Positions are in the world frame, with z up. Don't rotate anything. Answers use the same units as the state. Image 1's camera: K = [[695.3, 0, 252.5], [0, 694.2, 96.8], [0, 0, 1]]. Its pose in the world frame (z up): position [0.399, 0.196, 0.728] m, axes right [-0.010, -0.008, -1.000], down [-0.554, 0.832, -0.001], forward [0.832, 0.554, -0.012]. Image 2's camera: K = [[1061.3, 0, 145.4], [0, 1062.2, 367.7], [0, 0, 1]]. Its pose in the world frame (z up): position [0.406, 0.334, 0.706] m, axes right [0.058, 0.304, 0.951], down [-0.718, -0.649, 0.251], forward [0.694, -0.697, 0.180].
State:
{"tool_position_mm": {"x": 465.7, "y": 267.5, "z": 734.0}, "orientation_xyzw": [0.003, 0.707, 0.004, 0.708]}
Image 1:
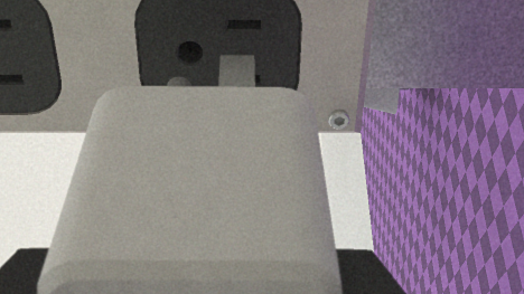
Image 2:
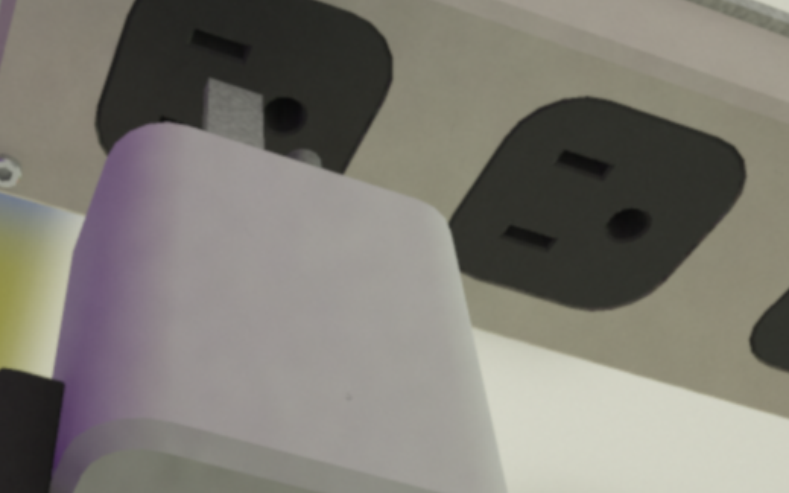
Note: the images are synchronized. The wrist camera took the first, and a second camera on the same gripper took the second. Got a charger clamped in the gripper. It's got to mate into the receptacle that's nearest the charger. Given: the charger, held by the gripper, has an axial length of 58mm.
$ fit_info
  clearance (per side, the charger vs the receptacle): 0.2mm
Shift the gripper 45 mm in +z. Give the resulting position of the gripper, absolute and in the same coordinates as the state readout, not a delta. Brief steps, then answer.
Now at {"x": 465.7, "y": 267.5, "z": 734.0}
Move by {"x": 0.0, "y": 0.0, "z": 45.0}
x: 465.7 + 0.0 = 465.7
y: 267.5 + 0.0 = 267.5
z: 734.0 + 45.0 = 779.0
Answer: {"x": 465.7, "y": 267.5, "z": 779.0}

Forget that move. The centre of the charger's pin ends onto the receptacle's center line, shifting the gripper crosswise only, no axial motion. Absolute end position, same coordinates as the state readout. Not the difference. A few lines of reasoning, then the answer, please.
Now at {"x": 465.7, "y": 267.5, "z": 734.0}
Move by {"x": 0.0, "y": -1.0, "z": -1.3}
x: 465.7 + 0.0 = 465.7
y: 267.5 - 1.0 = 266.5
z: 734.0 - 1.3 = 732.7
Answer: {"x": 465.7, "y": 266.5, "z": 732.7}
